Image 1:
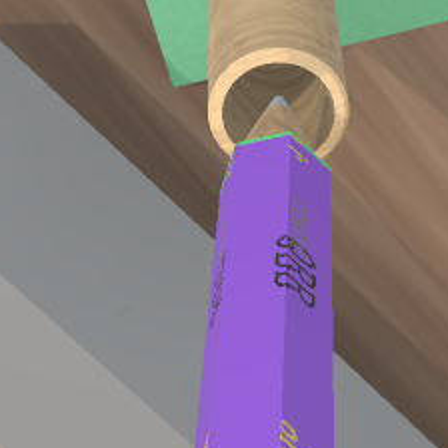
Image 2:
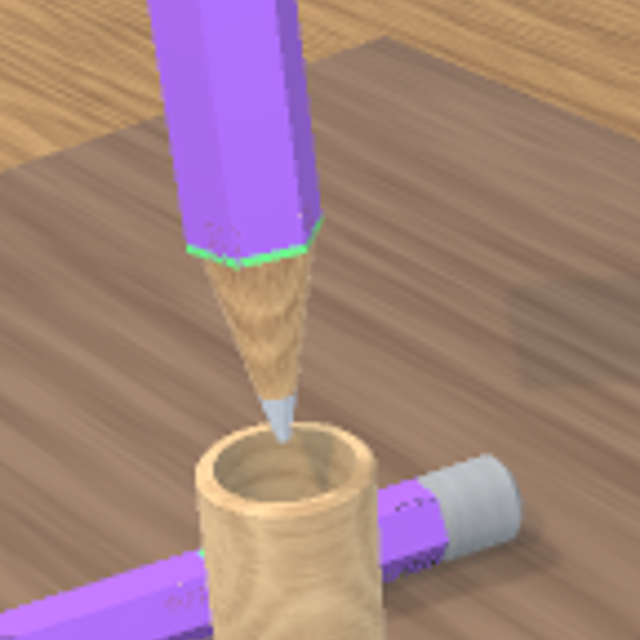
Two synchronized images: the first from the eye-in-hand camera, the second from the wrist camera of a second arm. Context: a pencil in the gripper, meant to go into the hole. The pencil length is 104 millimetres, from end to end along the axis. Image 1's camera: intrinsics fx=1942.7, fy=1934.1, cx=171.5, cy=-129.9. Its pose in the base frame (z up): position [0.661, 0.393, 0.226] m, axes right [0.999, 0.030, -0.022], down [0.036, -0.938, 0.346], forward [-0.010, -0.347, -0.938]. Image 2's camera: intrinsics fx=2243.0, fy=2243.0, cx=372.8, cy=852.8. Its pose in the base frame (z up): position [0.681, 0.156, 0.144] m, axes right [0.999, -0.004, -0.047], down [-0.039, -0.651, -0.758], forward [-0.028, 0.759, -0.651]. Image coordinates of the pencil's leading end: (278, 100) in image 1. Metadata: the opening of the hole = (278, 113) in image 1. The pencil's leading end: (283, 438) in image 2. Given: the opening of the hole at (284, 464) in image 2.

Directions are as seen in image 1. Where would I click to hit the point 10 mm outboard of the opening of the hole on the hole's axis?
(281, 162)
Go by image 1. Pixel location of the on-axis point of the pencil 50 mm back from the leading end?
(265, 398)
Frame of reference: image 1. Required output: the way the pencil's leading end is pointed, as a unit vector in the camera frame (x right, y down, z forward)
[0.07, -0.32, 0.94]
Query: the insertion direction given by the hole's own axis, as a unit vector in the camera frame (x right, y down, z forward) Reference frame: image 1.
[0.02, -0.35, 0.94]
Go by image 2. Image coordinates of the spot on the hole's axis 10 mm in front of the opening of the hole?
(275, 346)
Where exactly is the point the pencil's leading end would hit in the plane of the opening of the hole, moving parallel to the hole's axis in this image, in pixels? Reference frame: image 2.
(284, 451)
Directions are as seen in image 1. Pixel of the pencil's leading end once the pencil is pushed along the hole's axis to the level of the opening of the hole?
(278, 95)
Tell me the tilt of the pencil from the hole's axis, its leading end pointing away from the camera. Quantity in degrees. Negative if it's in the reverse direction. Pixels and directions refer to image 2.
-1
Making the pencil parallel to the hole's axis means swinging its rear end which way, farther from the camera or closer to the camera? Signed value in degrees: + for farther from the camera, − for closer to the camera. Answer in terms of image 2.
-1
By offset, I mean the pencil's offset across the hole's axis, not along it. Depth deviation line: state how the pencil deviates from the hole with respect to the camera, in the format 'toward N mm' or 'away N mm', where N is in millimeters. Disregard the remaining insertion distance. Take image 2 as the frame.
away 2 mm
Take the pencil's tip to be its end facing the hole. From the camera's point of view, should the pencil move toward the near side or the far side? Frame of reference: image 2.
Toward the near side.
